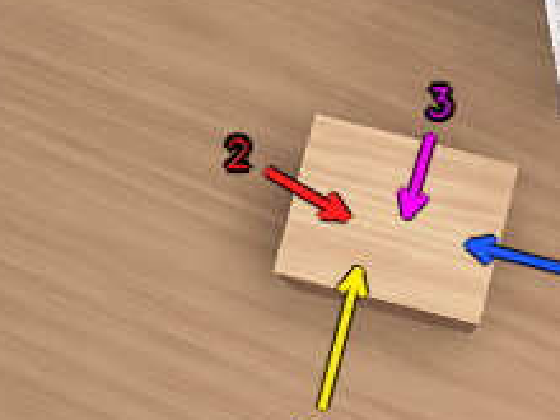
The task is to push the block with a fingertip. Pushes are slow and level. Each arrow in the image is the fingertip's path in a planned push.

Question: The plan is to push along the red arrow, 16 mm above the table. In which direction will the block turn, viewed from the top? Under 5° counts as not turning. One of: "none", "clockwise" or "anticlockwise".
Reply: none
